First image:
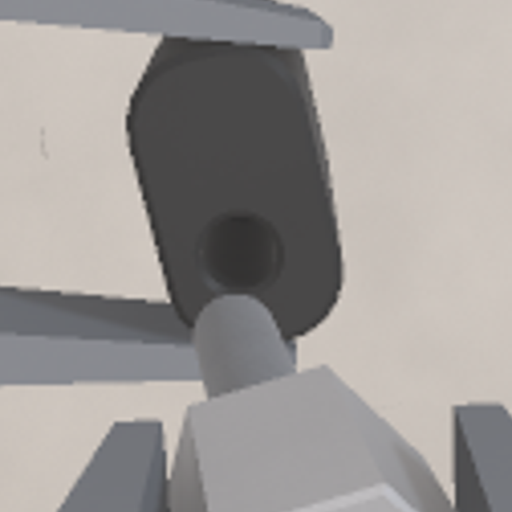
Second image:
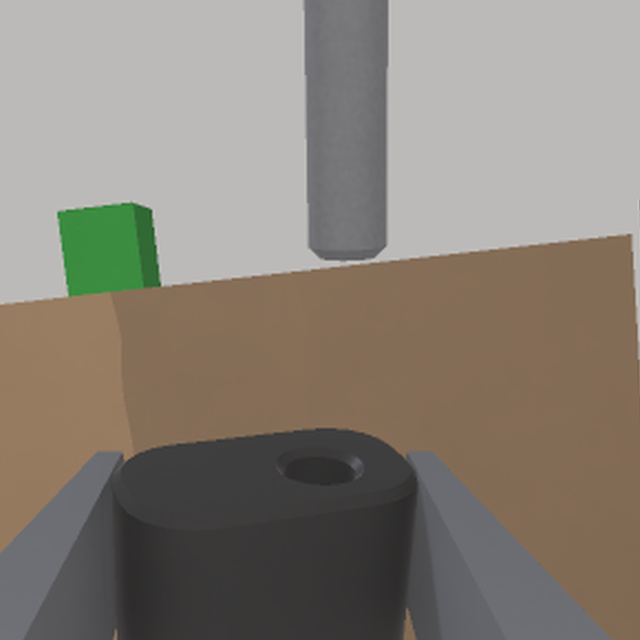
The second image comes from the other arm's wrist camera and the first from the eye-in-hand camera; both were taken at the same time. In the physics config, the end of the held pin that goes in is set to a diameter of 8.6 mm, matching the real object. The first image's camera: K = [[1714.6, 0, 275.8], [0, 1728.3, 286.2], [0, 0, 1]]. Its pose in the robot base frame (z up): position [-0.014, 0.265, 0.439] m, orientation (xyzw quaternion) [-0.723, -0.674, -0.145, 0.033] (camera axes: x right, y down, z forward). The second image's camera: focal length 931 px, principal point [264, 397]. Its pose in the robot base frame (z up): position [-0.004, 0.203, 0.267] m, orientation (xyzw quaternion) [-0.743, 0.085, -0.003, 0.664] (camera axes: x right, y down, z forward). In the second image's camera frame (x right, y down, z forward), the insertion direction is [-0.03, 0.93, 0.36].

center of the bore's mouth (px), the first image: [239, 255]
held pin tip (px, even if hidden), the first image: [233, 332]
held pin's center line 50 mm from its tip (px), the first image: [287, 493]
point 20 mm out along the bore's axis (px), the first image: [235, 302]
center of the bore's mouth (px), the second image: [319, 465]
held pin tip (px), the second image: [347, 257]
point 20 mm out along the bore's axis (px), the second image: [328, 302]
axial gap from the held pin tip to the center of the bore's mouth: 25.1 mm
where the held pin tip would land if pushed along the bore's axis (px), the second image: [334, 464]
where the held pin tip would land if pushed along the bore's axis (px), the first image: [239, 270]

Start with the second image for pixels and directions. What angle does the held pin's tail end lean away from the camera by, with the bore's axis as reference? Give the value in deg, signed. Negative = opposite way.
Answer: 5

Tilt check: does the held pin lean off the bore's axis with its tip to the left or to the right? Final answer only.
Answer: right

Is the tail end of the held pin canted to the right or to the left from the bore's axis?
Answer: left

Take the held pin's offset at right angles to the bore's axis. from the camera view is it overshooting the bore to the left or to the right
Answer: to the right

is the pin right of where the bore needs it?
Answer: yes

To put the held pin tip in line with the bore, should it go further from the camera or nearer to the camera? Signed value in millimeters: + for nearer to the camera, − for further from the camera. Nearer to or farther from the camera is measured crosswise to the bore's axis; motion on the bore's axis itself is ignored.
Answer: 0.3

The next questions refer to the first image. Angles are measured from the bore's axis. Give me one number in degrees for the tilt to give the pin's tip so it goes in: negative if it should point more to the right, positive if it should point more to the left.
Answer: -6°
